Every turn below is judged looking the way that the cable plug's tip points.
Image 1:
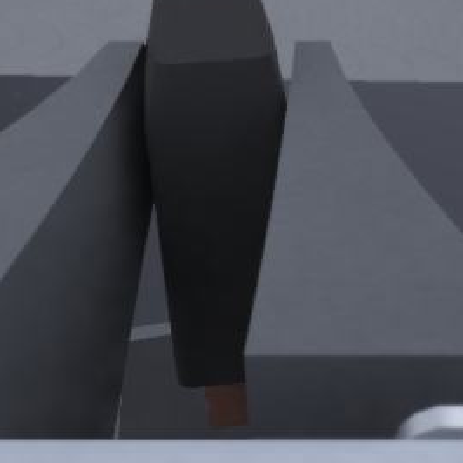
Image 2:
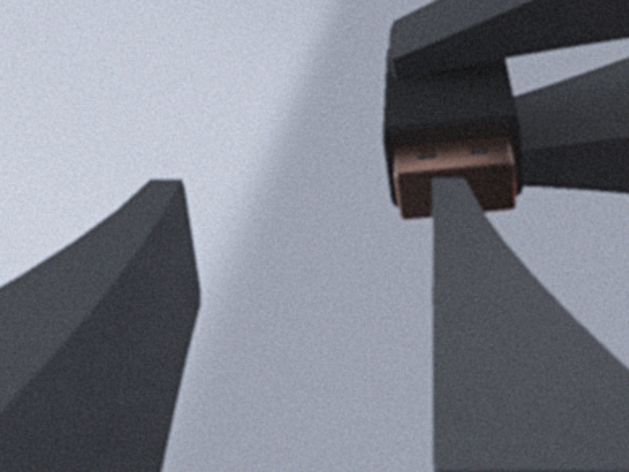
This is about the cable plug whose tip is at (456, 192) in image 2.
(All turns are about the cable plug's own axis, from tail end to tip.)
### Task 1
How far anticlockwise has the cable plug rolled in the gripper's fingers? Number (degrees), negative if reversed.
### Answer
+8.7

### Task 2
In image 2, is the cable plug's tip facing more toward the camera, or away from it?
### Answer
Toward
